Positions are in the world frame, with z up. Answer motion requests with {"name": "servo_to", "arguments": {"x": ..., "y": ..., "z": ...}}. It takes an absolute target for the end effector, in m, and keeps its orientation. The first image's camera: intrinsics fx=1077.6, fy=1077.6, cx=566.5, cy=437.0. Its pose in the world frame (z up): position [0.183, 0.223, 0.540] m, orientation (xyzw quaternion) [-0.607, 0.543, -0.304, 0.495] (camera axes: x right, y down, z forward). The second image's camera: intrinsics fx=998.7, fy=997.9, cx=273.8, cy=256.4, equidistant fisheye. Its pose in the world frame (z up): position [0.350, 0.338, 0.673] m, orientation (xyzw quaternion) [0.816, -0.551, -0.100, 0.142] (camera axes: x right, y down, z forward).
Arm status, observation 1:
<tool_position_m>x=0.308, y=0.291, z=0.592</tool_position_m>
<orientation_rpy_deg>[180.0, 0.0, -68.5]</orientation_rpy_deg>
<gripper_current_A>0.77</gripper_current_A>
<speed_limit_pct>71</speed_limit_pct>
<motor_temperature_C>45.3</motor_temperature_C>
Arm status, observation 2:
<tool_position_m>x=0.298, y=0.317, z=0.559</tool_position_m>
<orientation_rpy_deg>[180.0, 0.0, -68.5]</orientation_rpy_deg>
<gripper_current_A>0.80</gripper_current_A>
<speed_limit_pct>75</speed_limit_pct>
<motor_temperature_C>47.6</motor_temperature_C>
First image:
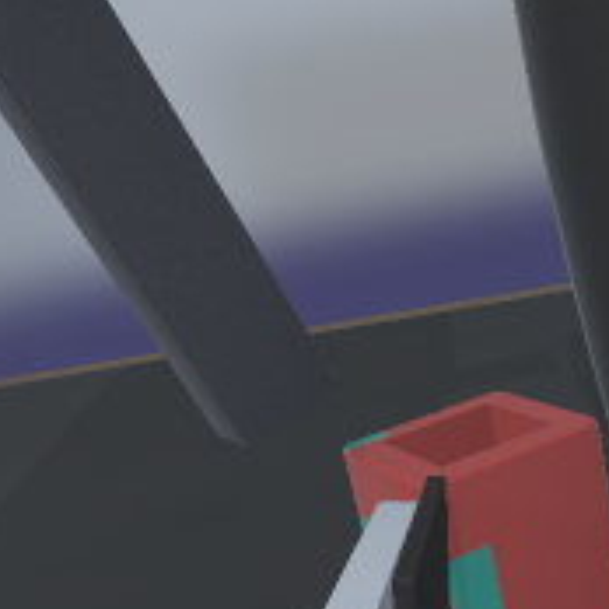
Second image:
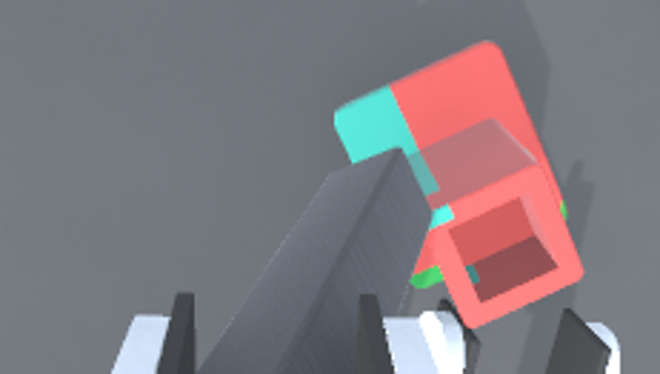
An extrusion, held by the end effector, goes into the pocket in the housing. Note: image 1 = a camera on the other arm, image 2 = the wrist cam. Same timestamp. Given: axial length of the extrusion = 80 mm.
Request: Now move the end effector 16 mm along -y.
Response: {"name": "servo_to", "arguments": {"x": 0.298, "y": 0.301, "z": 0.559}}
